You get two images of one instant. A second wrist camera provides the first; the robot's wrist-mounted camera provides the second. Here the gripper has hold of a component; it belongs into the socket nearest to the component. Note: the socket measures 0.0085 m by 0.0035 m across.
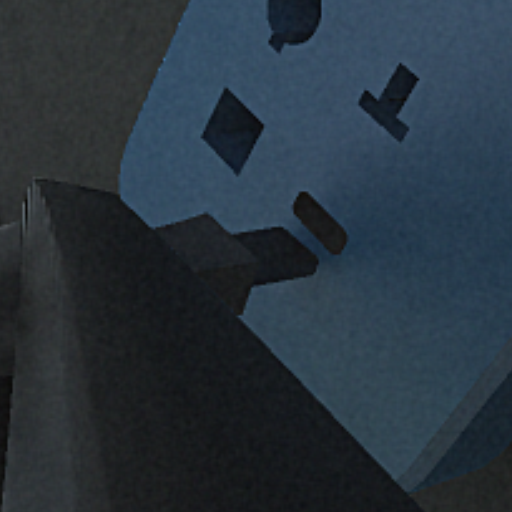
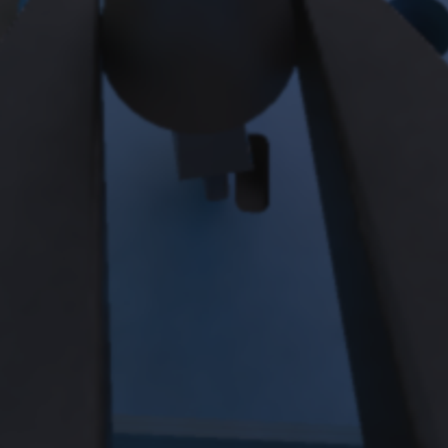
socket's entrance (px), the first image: (319, 222)
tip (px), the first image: (297, 250)
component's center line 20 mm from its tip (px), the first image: (154, 275)
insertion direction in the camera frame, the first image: [0.85, -0.09, 0.51]
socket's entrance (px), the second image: (252, 172)
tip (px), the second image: (213, 167)
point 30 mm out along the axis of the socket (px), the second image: (268, 66)
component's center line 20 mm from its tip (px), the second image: (203, 88)
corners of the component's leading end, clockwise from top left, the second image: (195, 136), (219, 132), (230, 200), (206, 203)
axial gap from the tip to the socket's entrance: 1 mm
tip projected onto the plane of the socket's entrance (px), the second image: (212, 170)
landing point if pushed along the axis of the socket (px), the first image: (304, 249)

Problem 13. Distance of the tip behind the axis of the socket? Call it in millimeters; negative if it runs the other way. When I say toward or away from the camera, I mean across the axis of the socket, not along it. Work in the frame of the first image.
+3

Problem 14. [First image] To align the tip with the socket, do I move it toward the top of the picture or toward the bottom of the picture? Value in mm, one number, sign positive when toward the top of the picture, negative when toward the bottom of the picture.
+3

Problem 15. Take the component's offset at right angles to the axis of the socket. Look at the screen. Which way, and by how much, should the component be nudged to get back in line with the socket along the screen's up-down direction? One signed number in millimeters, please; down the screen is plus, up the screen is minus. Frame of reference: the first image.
-3 mm

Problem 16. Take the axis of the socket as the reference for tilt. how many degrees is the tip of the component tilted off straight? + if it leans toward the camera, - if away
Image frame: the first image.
+5°

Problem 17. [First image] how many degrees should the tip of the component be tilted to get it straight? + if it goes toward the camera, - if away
-5°

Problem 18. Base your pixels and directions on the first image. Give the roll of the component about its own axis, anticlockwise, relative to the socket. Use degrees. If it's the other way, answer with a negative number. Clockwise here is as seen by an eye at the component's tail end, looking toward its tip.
+10

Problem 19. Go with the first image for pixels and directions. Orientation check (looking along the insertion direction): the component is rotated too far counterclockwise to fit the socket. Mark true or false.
True

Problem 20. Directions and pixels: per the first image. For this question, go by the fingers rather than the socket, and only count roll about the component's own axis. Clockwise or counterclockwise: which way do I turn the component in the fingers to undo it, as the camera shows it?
clockwise
